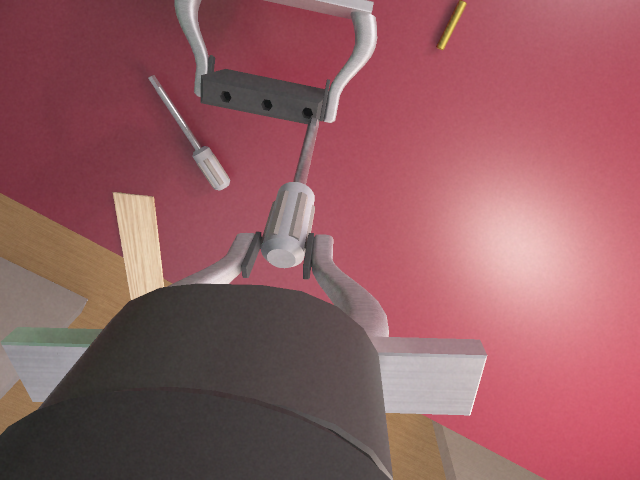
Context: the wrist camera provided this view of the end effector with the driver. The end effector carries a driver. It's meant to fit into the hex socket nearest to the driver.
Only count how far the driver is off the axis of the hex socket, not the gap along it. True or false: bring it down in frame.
False
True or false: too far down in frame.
True
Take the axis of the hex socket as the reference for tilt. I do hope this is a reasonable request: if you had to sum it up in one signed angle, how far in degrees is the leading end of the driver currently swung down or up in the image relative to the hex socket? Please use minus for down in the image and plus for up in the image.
+17.0°
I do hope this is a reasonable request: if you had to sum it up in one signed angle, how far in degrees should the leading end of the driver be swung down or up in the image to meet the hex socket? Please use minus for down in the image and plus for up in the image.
-17.0°
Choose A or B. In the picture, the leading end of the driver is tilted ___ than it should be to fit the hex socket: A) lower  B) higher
B
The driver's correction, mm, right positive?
-4.1 mm
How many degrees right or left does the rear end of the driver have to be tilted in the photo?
3.4° right.
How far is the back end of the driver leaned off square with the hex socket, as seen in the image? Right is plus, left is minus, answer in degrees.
-3.4°
